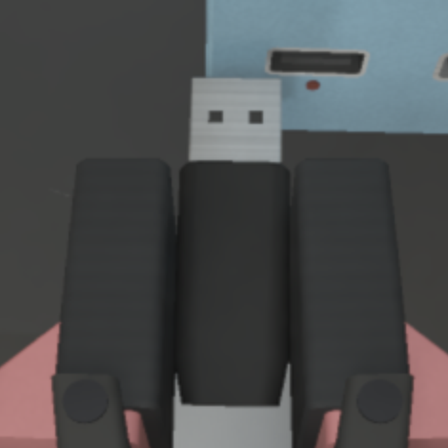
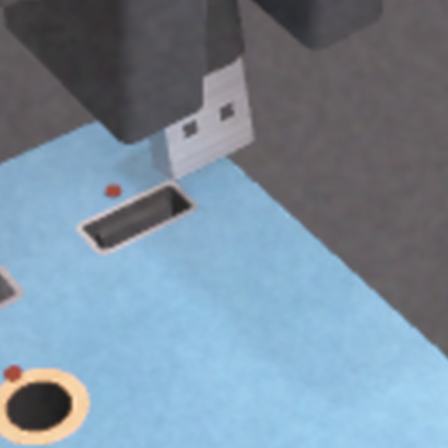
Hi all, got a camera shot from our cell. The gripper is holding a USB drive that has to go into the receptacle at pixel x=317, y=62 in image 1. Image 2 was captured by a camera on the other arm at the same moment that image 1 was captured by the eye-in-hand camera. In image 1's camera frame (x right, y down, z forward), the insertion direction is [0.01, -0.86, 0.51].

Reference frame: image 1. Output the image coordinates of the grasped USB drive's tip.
(236, 83)

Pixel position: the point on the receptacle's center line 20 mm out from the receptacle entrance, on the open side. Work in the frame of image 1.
(323, 193)

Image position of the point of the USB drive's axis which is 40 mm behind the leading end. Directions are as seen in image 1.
(230, 383)

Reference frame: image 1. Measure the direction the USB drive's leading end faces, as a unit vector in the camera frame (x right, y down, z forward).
[0.02, -0.95, 0.32]

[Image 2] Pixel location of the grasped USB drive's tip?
(204, 155)

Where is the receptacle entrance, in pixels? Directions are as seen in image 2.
(137, 217)

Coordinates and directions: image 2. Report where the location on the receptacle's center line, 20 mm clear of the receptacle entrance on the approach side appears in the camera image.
(128, 82)

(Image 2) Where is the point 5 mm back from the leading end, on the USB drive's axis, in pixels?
(198, 119)

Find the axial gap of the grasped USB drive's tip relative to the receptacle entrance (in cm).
0.25 cm

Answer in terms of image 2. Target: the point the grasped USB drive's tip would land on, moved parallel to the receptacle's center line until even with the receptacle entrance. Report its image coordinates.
(205, 171)

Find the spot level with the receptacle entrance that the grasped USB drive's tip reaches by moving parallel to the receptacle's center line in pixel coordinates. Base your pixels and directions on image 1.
(236, 67)

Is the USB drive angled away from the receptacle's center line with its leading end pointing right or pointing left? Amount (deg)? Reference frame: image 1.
right, 1°

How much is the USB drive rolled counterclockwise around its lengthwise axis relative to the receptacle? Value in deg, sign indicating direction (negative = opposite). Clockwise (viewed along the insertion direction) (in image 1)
2

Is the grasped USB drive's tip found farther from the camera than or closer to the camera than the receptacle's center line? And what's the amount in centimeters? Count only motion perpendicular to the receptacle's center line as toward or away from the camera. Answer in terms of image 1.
farther, 0.09 cm

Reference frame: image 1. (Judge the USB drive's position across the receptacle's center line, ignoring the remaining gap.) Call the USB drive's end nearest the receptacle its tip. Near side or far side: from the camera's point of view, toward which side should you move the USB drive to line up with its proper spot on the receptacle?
Near side

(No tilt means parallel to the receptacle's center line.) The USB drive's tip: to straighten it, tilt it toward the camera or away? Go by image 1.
Away, by 12°.

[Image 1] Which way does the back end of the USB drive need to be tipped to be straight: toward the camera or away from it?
The back end needs to be tipped toward the camera.

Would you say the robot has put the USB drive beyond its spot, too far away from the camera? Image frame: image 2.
Yes

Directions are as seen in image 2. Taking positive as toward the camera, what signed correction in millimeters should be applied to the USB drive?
+7.3 mm
